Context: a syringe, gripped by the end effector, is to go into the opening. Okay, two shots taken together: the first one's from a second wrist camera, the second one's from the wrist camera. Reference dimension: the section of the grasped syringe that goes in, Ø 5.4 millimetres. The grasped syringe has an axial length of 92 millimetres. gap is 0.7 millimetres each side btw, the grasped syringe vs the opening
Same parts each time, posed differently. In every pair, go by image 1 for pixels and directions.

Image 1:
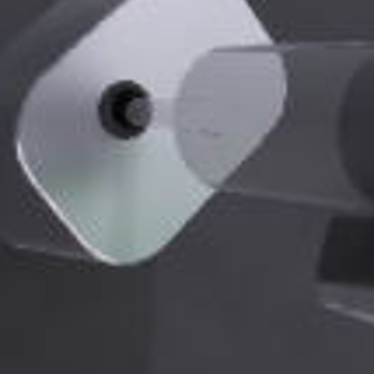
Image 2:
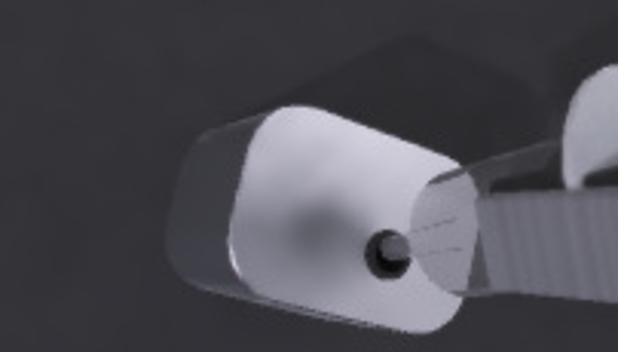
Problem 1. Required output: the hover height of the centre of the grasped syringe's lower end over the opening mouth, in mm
0

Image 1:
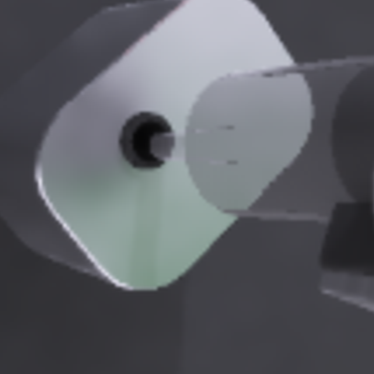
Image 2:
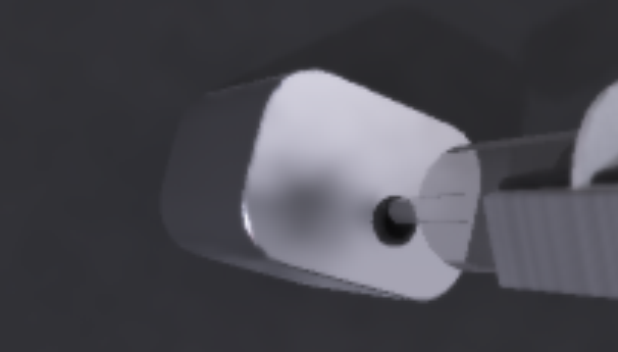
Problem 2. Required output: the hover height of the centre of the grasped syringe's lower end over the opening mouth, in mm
0

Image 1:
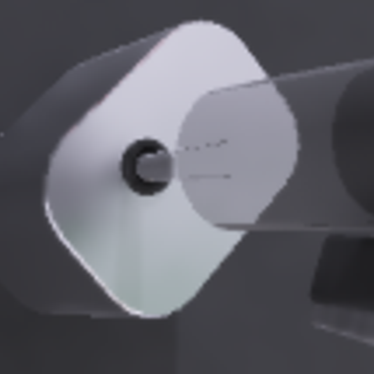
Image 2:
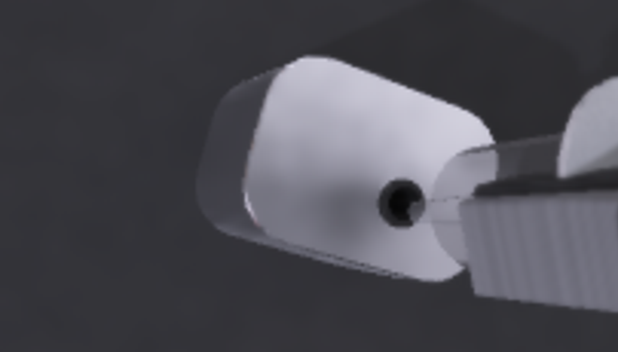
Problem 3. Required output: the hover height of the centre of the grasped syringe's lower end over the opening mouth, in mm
3
